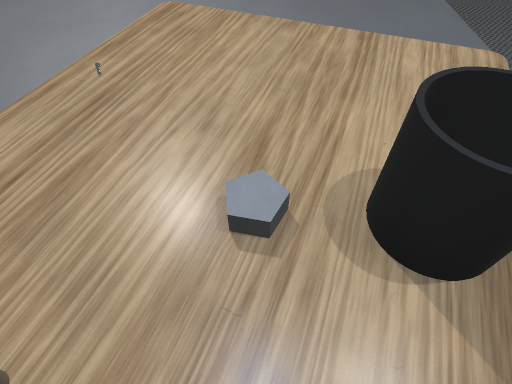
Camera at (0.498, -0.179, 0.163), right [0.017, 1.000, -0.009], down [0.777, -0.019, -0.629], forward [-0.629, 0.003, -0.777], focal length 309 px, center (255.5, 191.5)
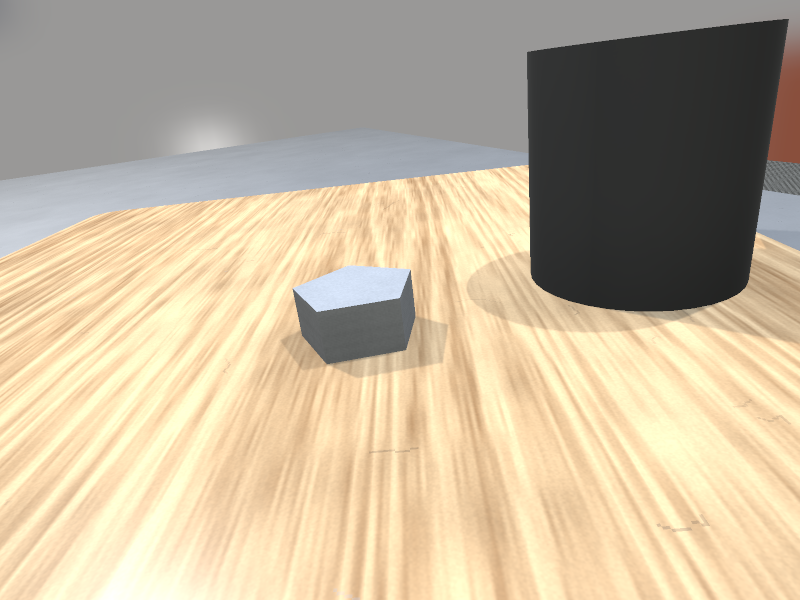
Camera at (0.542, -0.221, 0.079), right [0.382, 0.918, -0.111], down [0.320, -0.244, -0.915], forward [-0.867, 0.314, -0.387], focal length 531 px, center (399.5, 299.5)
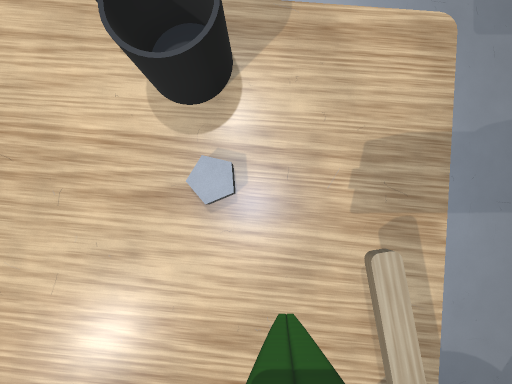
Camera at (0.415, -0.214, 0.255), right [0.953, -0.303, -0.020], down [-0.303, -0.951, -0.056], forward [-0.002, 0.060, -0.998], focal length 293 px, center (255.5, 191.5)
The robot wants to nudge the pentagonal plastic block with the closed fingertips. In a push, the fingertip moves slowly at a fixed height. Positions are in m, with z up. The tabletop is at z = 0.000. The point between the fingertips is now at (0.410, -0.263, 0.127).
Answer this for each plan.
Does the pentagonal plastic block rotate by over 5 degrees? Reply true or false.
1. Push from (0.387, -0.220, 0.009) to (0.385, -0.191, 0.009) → false
